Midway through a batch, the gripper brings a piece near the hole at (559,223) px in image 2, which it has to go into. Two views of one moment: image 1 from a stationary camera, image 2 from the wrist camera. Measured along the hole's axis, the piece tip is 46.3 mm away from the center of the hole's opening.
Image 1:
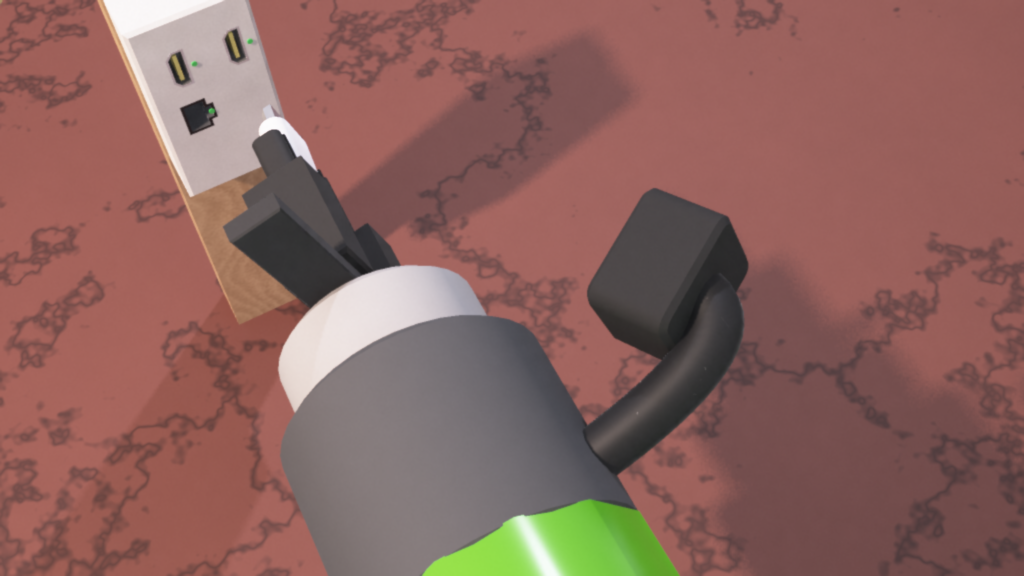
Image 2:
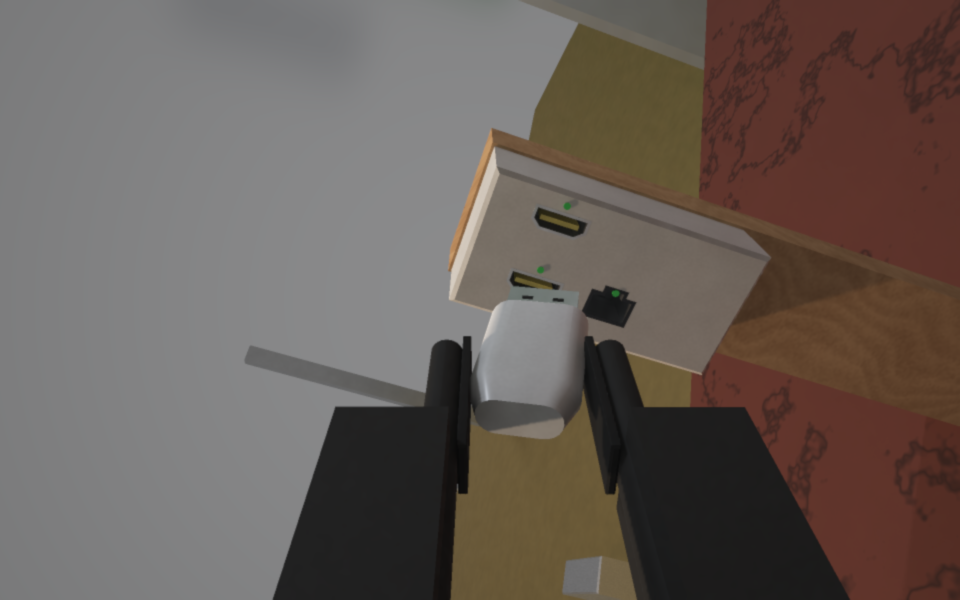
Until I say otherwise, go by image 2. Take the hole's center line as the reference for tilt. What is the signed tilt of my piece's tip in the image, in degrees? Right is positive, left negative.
12°
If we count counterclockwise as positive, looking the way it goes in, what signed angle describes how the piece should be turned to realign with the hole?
-19°
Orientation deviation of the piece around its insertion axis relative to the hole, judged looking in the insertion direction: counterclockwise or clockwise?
counterclockwise
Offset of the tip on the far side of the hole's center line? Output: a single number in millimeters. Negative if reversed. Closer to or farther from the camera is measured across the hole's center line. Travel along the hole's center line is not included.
-3.2
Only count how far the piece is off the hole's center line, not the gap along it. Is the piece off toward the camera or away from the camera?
toward the camera
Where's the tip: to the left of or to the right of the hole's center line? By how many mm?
7.8 mm left
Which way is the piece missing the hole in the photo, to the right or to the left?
It's missing it to the left.
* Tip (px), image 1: [276, 121]
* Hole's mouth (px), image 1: [235, 46]
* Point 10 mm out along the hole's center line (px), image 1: [245, 65]
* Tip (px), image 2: [544, 297]
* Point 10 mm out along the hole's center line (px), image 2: [564, 237]
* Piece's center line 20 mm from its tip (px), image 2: [533, 352]
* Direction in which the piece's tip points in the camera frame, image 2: [0.19, -0.50, 0.84]
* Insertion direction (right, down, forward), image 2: [0.00, -0.46, 0.89]
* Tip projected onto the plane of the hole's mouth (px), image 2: [529, 220]
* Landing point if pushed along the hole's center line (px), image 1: [223, 31]
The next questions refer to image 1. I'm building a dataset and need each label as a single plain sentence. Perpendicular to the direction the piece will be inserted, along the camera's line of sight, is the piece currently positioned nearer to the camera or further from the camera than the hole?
It is positioned nearer to the camera.
